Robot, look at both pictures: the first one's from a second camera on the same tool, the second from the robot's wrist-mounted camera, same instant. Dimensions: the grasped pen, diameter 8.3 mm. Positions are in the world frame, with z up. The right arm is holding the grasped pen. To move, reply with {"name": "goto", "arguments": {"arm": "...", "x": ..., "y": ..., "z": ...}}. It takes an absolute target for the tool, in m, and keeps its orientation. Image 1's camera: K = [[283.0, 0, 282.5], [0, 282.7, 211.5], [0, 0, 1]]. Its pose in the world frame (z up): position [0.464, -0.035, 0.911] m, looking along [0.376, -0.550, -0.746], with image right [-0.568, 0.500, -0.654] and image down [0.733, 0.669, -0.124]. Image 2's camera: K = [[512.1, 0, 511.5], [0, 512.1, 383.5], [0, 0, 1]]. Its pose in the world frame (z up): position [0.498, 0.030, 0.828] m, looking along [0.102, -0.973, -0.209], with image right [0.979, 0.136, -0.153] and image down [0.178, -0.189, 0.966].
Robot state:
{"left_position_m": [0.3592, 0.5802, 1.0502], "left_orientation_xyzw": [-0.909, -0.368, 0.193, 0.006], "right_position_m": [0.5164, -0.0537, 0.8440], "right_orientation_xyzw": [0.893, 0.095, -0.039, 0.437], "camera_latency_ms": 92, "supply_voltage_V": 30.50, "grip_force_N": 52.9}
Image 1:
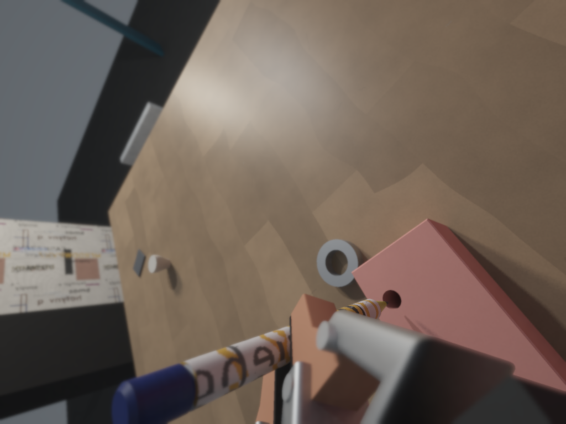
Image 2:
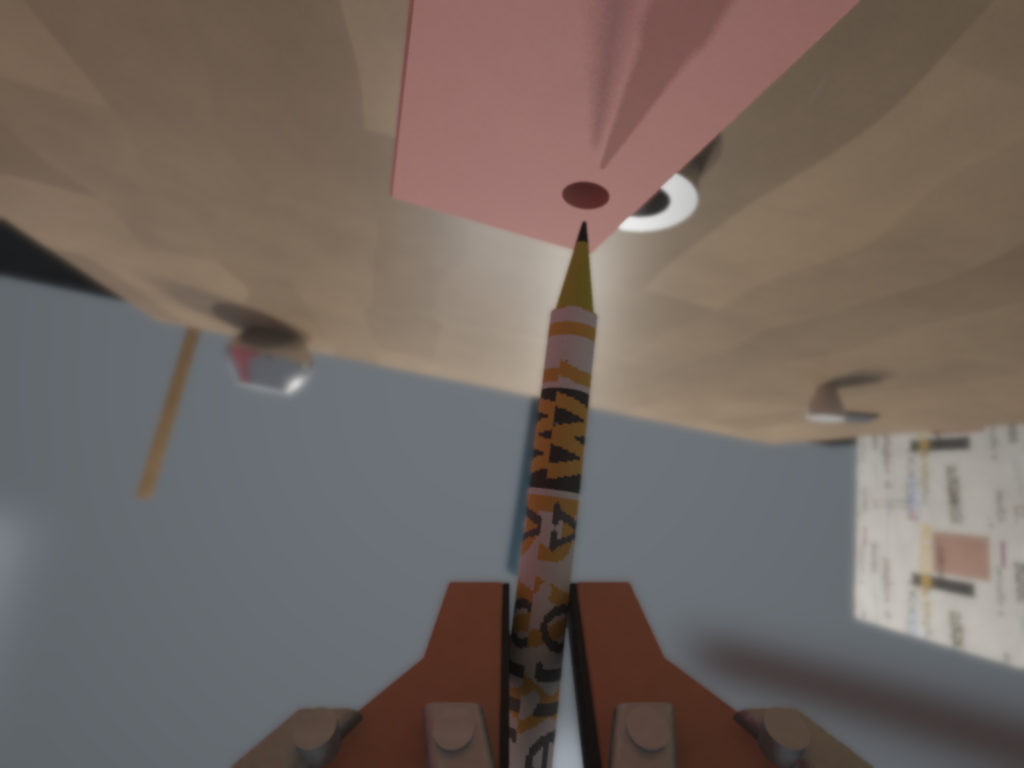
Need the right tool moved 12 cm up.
{"name": "goto", "arguments": {"arm": "right", "x": 0.5164, "y": -0.0537, "z": 0.9640}}

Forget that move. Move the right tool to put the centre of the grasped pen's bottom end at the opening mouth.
{"name": "goto", "arguments": {"arm": "right", "x": 0.5161, "y": -0.0544, "z": 0.8382}}
